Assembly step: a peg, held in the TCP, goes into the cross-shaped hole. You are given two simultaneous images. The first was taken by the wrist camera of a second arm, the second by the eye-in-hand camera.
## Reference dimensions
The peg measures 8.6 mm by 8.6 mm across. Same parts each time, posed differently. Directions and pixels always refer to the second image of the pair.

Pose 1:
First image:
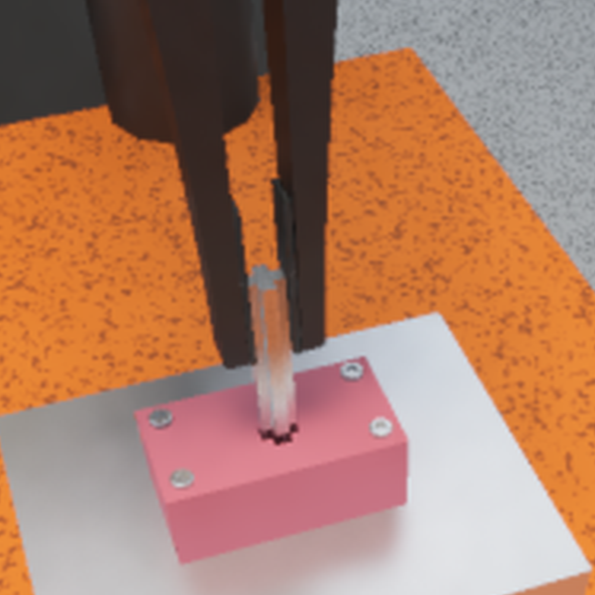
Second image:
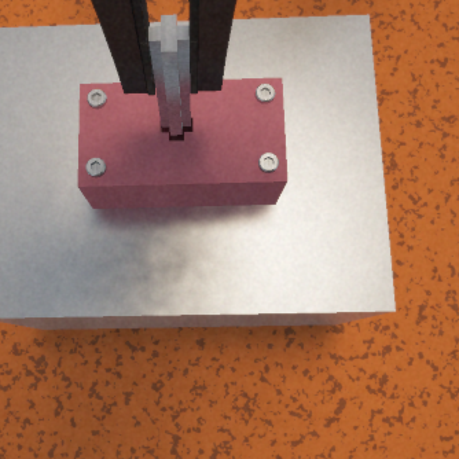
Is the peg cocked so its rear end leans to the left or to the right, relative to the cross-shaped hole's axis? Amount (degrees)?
0°
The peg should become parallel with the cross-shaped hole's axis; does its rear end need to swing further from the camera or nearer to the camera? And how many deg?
0°
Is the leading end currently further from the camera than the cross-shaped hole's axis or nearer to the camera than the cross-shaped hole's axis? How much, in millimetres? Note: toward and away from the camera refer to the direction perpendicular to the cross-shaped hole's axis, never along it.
0.0 mm

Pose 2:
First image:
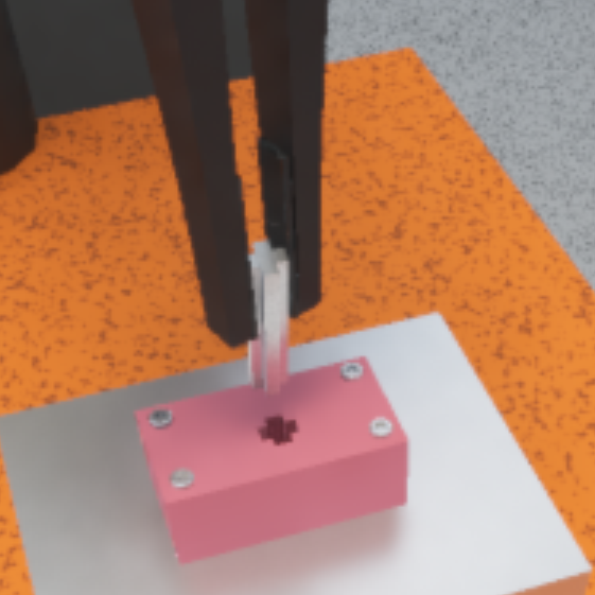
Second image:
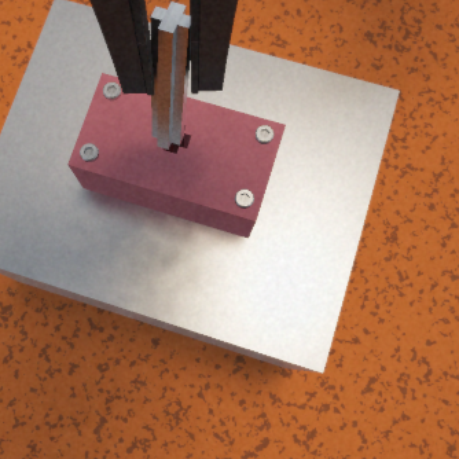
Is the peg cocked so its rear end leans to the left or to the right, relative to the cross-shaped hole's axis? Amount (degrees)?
5° right
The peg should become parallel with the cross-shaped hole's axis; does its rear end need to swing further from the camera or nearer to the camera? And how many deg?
12° nearer
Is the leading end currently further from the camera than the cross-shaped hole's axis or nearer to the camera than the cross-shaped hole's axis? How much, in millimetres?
4.6 mm nearer

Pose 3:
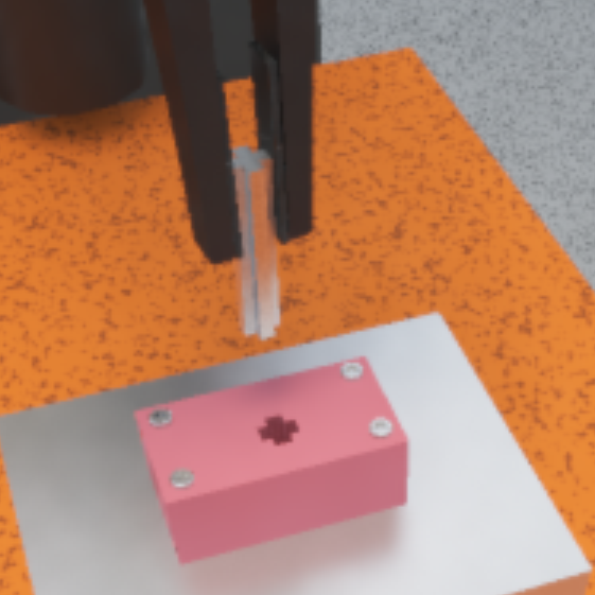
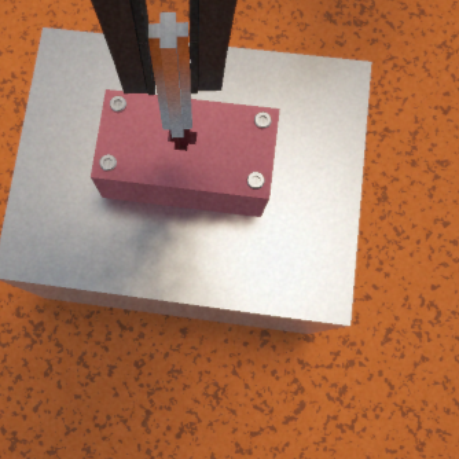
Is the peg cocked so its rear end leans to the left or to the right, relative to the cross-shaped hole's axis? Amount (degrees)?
1° left
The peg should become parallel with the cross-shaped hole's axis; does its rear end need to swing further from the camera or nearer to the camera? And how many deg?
2° nearer
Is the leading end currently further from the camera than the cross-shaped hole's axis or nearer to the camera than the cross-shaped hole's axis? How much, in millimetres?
7.5 mm nearer

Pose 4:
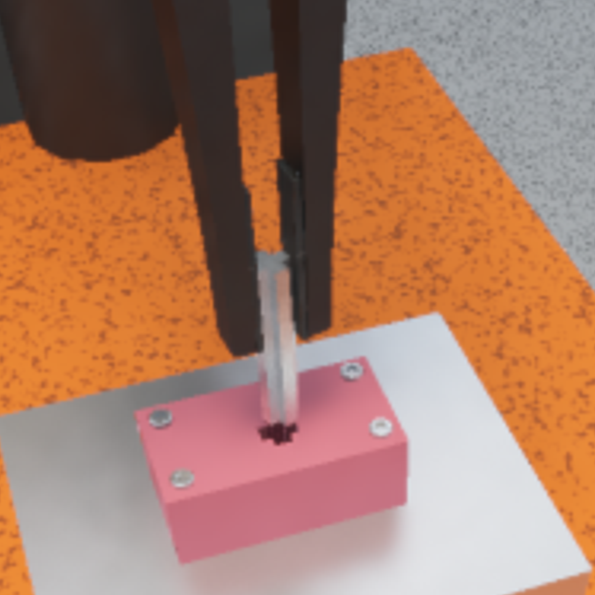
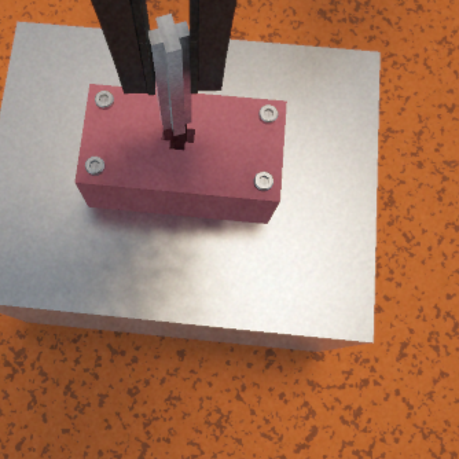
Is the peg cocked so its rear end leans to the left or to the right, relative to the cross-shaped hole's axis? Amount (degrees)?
1° left
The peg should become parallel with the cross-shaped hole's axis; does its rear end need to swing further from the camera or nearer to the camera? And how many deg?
2° further
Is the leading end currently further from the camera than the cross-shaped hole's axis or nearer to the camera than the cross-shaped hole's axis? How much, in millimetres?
1.2 mm further
